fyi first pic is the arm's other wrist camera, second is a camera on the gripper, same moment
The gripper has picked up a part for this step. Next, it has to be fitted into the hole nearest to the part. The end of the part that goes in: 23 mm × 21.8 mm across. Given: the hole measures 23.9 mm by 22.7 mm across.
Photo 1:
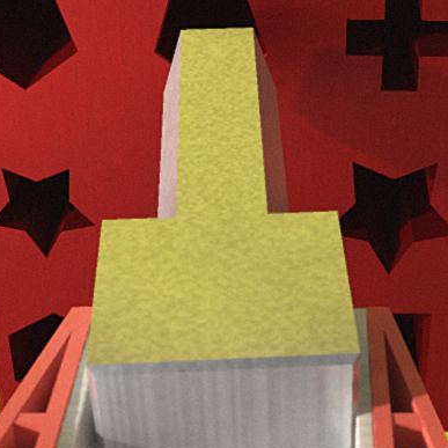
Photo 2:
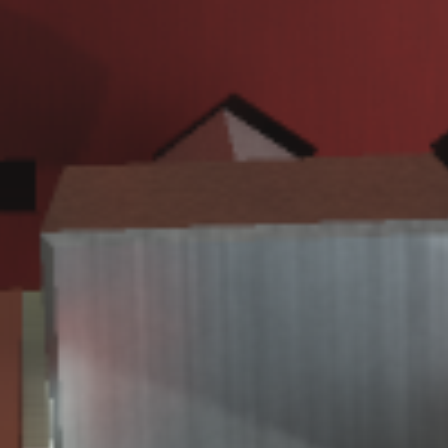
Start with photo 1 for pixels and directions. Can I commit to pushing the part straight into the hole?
Not yet. Tilt the part's back end 5° left and 3° closer to the camera, pivoting on its tip. Move the part 3.3 mm left and 1.0 mm closer to the camera. Then push it straight in.
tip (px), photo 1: (219,74)
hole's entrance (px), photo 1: (210,35)
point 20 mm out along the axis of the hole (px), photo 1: (203,71)
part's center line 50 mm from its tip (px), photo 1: (222,206)
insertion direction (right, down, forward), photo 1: [0.00, -0.56, 0.83]
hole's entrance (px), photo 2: (233,178)
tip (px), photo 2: (225,196)
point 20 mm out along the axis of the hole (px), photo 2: (250,211)
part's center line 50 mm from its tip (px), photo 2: (239,272)
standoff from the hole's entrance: 17.2 mm
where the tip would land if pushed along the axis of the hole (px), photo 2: (213,168)
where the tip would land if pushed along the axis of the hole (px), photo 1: (224,43)
